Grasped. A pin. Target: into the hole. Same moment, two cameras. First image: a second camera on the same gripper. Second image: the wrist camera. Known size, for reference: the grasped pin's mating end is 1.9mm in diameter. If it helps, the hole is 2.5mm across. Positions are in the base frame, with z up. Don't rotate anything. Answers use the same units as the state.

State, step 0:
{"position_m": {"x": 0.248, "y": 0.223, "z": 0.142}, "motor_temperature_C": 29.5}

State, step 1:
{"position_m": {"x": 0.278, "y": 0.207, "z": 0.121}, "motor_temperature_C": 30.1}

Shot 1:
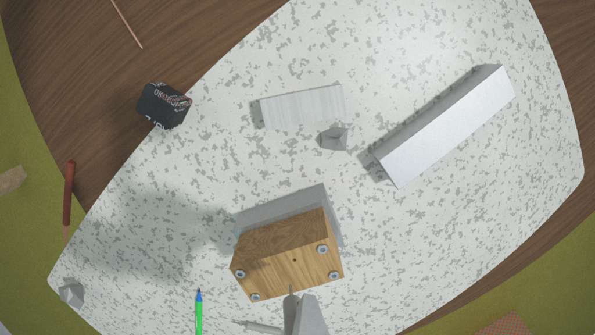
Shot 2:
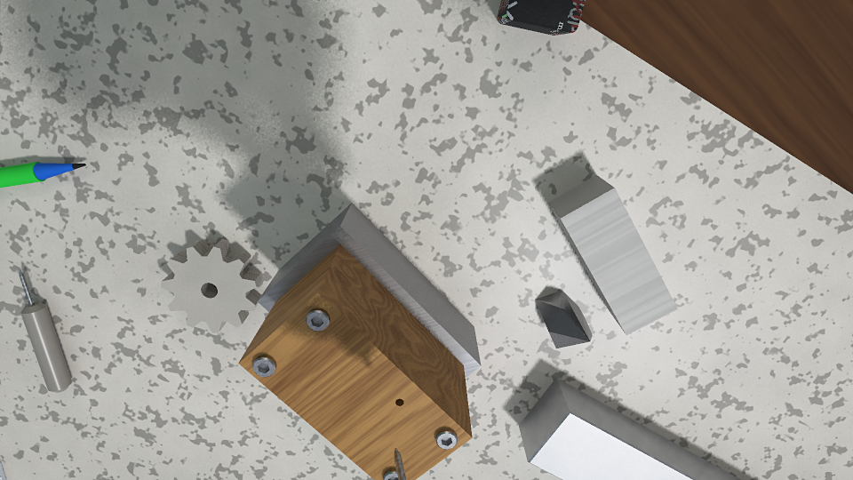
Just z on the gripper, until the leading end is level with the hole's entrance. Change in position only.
{"x": 0.000, "y": 0.000, "z": -0.022}
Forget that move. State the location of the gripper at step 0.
{"x": 0.248, "y": 0.223, "z": 0.142}
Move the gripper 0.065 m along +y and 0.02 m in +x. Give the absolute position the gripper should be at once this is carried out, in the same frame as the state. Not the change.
{"x": 0.298, "y": 0.272, "z": 0.121}
